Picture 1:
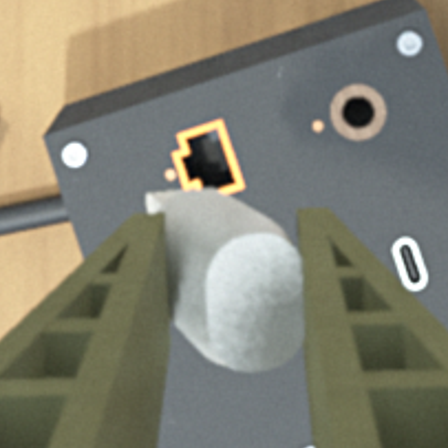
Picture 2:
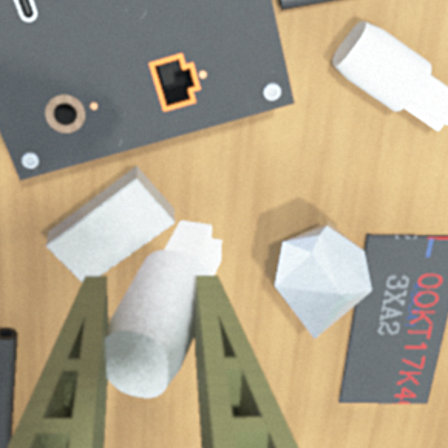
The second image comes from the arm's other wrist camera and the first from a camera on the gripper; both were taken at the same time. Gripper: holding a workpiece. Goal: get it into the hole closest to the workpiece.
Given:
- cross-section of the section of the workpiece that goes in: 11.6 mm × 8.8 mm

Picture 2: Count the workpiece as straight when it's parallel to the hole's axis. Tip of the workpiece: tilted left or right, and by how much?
Right by 18.3°
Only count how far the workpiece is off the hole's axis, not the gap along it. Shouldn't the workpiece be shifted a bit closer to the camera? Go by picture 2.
Yes
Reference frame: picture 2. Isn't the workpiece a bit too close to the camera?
No
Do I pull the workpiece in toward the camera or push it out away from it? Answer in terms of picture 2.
Pull it in toward the camera, 9.8 mm.
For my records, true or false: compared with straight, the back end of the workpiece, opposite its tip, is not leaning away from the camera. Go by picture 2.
False
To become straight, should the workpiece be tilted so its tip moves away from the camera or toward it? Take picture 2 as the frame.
It should be tilted so its tip moves away from the camera.
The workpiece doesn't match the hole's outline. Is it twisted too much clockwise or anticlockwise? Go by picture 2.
clockwise
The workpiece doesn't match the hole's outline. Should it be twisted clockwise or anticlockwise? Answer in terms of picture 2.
anticlockwise
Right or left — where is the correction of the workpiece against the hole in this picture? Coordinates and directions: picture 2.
Left
